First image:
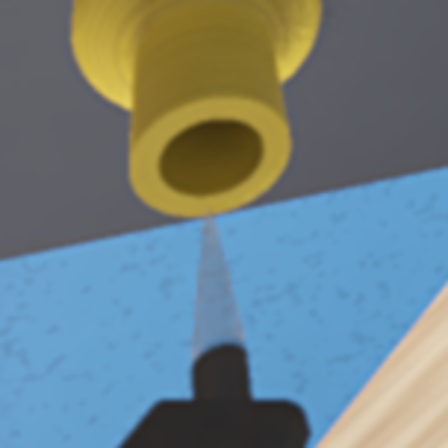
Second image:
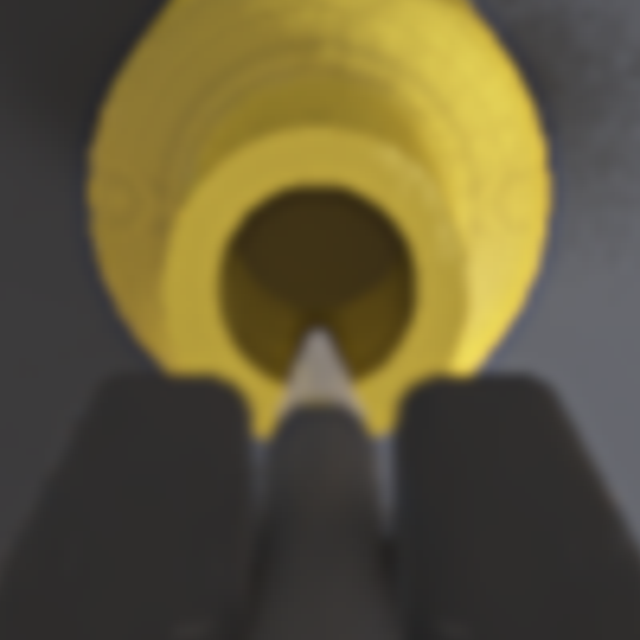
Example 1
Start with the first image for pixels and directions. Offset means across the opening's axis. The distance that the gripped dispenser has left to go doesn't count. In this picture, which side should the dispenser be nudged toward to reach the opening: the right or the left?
It should be nudged toward the right.
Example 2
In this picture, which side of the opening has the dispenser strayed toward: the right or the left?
It has strayed toward the left.
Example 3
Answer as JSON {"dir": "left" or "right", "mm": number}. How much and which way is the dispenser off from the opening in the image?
{"dir": "left", "mm": 0.9}
